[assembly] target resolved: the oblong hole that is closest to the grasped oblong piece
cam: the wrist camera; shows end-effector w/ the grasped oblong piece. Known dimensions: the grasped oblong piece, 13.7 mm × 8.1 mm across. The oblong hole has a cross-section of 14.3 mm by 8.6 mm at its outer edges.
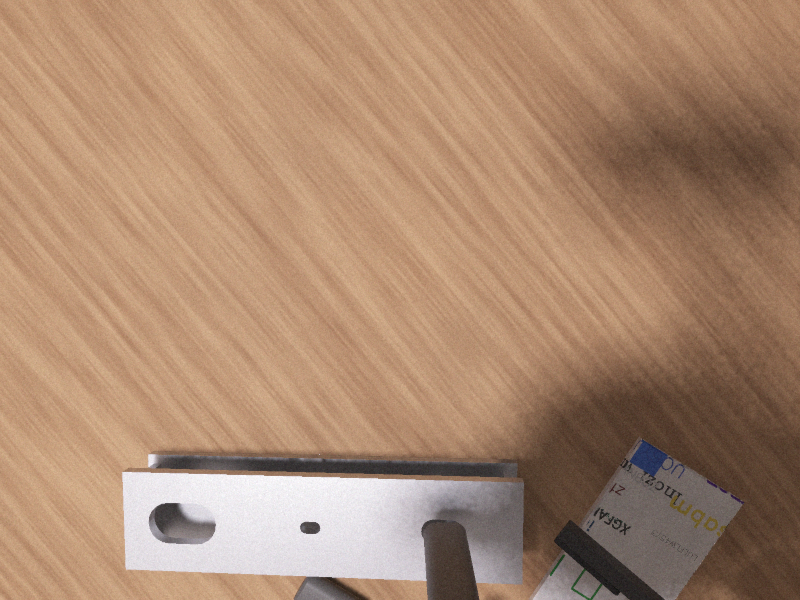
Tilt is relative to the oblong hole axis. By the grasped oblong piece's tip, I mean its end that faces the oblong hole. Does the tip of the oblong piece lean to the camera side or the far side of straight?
It leans to the camera side, by 3°.
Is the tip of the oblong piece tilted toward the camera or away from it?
toward
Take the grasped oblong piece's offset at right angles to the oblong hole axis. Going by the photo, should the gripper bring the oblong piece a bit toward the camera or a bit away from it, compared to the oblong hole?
A bit away from the camera, 4.7 mm.
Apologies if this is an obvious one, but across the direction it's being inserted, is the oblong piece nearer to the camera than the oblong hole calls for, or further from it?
nearer
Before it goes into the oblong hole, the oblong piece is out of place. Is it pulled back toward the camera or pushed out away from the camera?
Pulled back
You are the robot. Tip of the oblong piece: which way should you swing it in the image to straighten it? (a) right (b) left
a
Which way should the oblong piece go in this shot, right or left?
It should go left.
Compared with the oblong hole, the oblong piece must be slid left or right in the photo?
Left
